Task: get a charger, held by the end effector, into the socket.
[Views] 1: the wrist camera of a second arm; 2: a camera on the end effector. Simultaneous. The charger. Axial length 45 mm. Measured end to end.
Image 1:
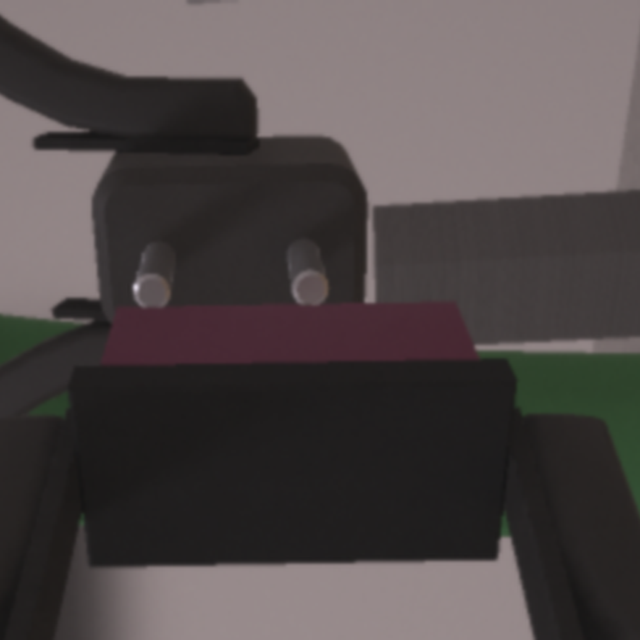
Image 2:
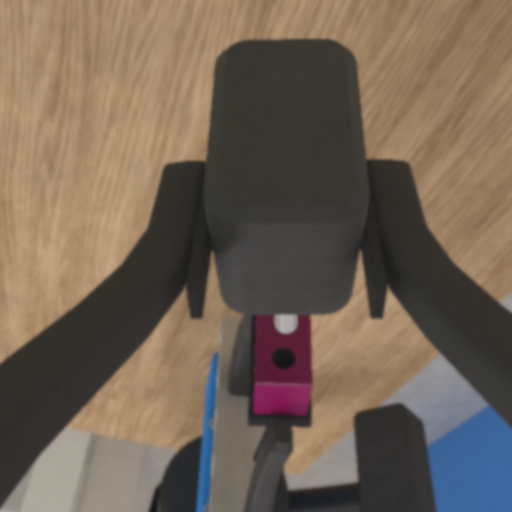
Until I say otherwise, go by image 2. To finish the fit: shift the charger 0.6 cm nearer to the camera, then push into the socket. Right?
No. That move goes the wrong way. Swing the charger's rear end 3.1° to the right, pivoting on its tip. Move the charger 0.6 cm further from the camera. Then slide it straight in.
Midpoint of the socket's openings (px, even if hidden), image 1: (287,369)
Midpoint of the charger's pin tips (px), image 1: (231,291)
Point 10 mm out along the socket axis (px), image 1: (285,334)
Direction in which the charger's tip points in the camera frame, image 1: [0.03, 0.51, -0.86]
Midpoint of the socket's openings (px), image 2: (283,323)
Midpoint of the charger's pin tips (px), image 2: (286,282)
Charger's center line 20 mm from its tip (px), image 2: (285,222)
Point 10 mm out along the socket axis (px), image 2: (286,302)
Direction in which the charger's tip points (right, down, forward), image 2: [0.04, 0.54, 0.84]
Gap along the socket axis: 2.8 cm
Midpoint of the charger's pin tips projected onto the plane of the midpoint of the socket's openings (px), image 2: (279,345)
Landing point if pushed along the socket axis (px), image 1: (226,380)
